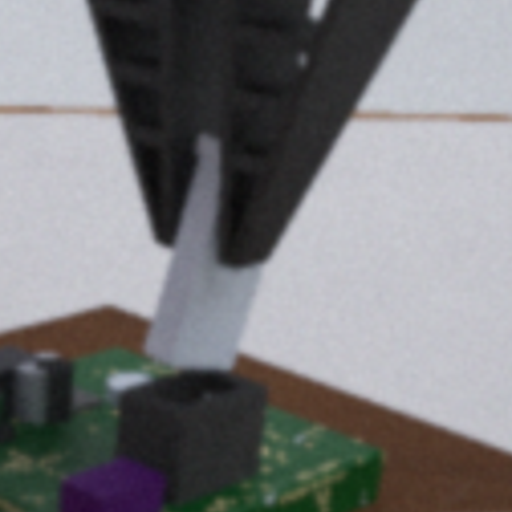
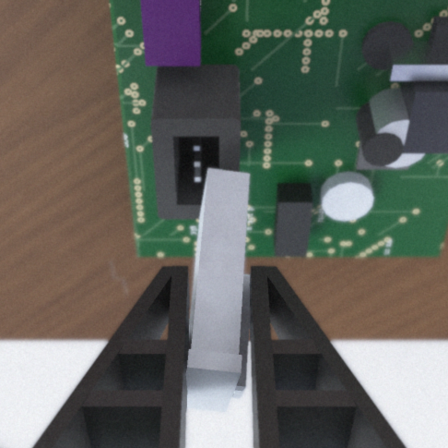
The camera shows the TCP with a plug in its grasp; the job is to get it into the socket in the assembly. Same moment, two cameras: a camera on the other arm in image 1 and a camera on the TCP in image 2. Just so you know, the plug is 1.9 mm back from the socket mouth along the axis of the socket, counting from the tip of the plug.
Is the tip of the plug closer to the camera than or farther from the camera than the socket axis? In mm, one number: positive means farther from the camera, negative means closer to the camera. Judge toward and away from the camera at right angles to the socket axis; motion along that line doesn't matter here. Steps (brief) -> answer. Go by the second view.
The second view: leading end at (223, 194), socket at (197, 172)
The first view: leading end at (187, 362), socket at (195, 388)
Let g be the gap along the axis, d the offset away from the second view's camera, and s the offset to the right in the second view
s ≈ 3.4 mm
In the second view it looks 2.7 mm out along the axis: 0.64 g + 0.77 d - 0.02 s = 2.7
In the first view it looks 3.1 mm out along the axis: 0.94 g + 0.27 d + 0.23 s = 3.1
Solving: g = 1.9 mm, d = 2.0 mm
=> 2.0
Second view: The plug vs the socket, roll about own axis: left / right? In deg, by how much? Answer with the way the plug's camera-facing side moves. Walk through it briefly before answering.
Across its leading end, its midline runs from (203, 191) to (243, 196)
Matched to the socket, that would run from (203, 193) to (243, 195)
So it's rolled about 7° right
=> 7° right
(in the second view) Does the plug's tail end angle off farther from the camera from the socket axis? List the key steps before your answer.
Leading end at (223, 194)
20 mm back along its center line: (212, 340)
If it were straight, that would be at (224, 318)
The difference has a component of 25.6 px farther from the camera
At about 5.75 px/mm, that's 25.6 / 5.75 = 4.5 mm
Its tail end leans asin(4.5 / 20) = 13° that way, so its leading end points closer to the camera
=> yes
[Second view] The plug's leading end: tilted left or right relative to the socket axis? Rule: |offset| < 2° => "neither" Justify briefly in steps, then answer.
Leading end at (223, 194)
20 mm back along its center line: (212, 340)
If it were straight, that would be at (224, 318)
The difference has a component of 11.7 px left
At about 9.14 px/mm, that's 11.7 / 9.14 = 1.3 mm
Its tail end leans asin(1.3 / 20) = 4° that way, so its leading end points right
=> right
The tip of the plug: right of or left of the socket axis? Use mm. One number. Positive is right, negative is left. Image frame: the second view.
3.4
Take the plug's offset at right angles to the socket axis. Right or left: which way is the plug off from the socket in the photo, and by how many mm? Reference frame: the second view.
Right, 3.4 mm
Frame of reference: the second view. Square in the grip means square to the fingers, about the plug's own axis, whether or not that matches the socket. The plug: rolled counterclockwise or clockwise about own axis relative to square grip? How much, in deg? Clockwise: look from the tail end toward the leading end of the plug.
7° clockwise
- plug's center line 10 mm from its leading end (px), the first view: (211, 282)
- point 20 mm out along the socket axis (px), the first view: (212, 223)
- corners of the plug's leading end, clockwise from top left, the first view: (142, 352), (204, 357), (231, 371), (169, 367)
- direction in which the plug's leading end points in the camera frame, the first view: [-0.26, 0.90, 0.35]
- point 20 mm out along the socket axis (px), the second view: (193, 292)
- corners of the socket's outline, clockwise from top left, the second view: (172, 136), (219, 136), (219, 205), (176, 205)
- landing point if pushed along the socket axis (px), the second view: (223, 184)
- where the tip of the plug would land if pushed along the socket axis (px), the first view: (185, 377)
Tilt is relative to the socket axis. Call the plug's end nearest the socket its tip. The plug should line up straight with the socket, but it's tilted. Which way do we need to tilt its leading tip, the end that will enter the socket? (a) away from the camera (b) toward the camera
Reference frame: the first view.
a
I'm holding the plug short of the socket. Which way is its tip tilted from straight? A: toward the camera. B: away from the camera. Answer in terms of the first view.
A
